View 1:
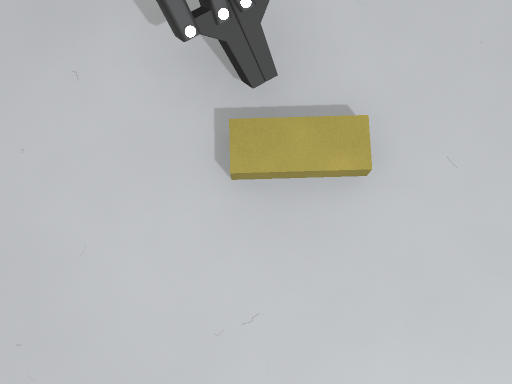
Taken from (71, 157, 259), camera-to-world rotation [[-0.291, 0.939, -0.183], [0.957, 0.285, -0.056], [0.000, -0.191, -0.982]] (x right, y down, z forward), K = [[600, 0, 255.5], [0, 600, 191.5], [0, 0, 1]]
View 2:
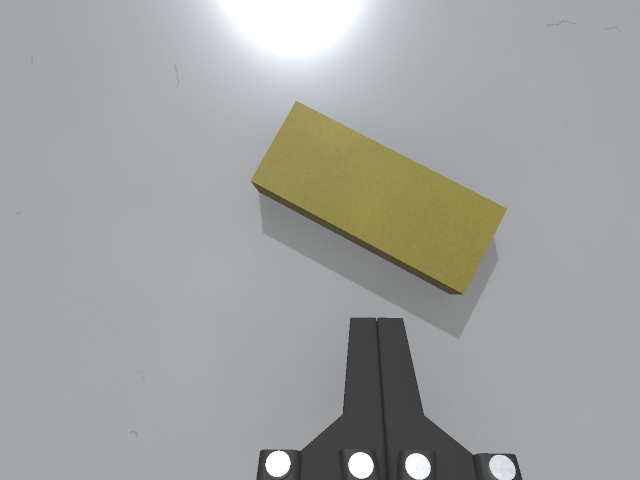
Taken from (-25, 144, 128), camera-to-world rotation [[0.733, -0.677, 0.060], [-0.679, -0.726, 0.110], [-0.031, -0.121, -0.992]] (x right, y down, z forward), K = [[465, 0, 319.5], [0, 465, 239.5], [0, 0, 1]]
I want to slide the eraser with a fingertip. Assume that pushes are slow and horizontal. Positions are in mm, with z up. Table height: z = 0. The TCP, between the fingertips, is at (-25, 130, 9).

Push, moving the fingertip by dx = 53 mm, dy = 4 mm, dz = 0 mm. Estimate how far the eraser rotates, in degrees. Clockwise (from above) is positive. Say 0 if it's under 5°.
-46

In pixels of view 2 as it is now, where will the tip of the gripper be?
(512, 183)

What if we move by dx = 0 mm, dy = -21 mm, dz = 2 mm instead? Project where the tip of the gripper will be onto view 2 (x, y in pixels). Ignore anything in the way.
(434, 403)
